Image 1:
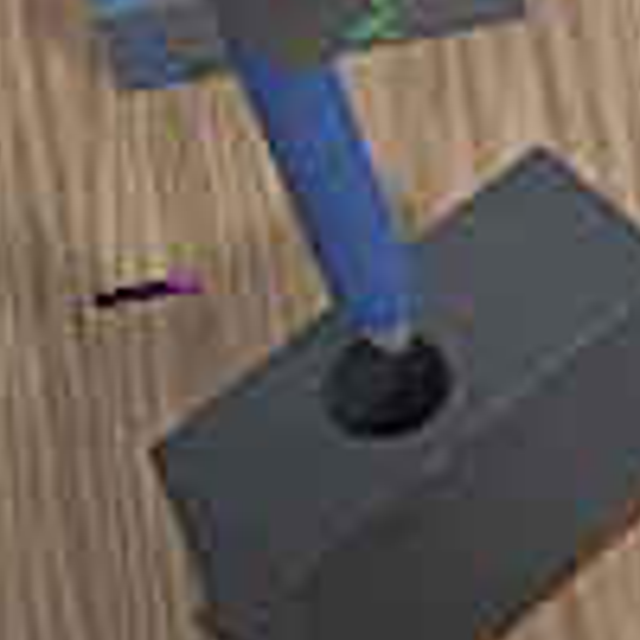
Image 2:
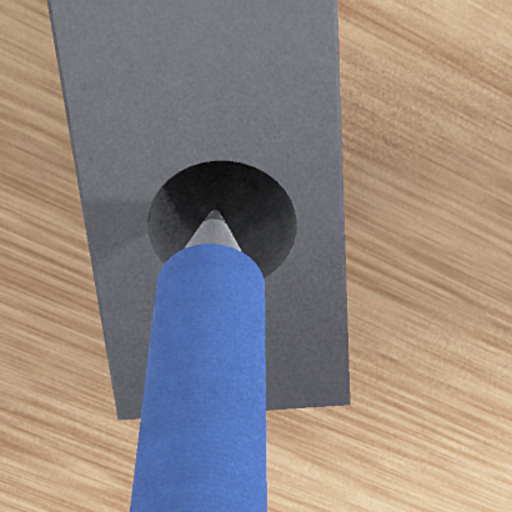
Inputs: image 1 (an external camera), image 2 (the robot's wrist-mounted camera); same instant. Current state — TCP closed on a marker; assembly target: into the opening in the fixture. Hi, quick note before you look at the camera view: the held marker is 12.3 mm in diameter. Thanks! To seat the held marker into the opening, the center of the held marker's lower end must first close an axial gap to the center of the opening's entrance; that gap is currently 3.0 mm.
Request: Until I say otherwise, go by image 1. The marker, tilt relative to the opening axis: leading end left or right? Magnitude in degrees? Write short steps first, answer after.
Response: Leading end at [399, 356]
50 mm back along its center line: [322, 162]
If it were straight, that would be at [341, 153]
The difference has a component of 20.2 px left
At about 7.43 px/mm, that's 20.2 / 7.43 = 2.7 mm
Its tail end leans asin(2.7 / 50) = 3° that way, so its leading end points right
So: Right, 3°
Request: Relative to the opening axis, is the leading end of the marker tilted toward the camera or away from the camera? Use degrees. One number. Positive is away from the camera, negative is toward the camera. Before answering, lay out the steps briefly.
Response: If it were straight, the marker would be seen about 35° from end-on
It's seen about 35° from end-on
Its tail end leans 35 - 35 = 0°
So: 0
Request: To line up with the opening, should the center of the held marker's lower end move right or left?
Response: Left
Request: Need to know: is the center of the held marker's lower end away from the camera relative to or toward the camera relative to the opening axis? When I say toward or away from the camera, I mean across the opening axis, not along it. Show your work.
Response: Image 1: leading end at [399, 356], opening at [386, 385]
Image 2: leading end at [214, 214], opening at [222, 226]
Let g be the gap along the axis, d the offset away from image 1's camera, and s the offset to the right in image 1
s ≈ 3.0 mm
In image 1 it looks 3.5 mm out along the axis: 0.57 g + 0.82 d = 3.5
In image 2 it looks -1.5 mm out along the axis: 0.51 g - 0.32 d - 0.8 s = -1.5
Solving: g = 3.1 mm, d = 2.1 mm
So: Away
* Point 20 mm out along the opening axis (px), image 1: [363, 308]
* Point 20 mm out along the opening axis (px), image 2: [220, 316]
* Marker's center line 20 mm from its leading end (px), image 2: [209, 313]
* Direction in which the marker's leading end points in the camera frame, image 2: [-0.03, -0.57, 0.82]
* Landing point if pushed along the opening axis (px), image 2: [215, 202]
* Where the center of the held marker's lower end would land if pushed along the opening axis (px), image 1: [402, 368]
